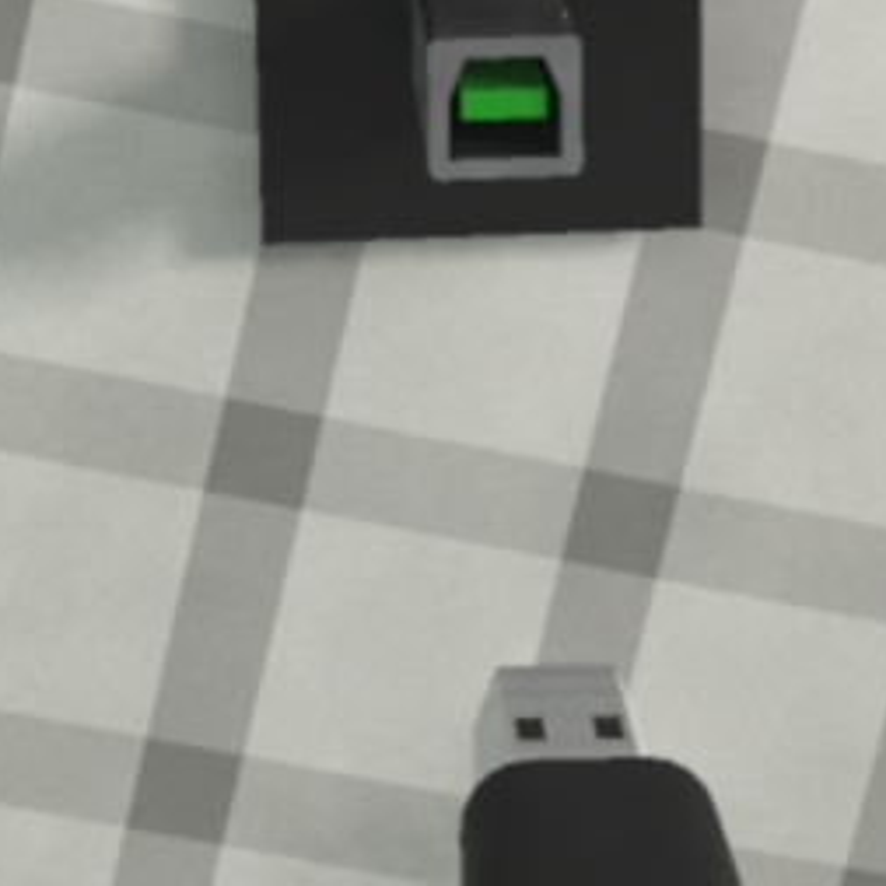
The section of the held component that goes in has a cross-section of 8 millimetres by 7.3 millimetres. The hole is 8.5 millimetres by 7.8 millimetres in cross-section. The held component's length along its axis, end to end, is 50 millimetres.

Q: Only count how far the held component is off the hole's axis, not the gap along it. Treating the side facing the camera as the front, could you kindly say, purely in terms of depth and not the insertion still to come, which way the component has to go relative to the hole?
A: Toward the front
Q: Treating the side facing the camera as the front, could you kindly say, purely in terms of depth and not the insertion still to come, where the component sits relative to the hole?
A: Behind it
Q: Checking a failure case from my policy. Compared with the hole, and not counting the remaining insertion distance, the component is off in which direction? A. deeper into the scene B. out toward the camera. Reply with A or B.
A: A
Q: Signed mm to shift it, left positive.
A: -6.0 mm
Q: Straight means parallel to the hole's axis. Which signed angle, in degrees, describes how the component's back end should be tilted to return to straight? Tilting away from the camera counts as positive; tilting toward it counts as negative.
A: +8°
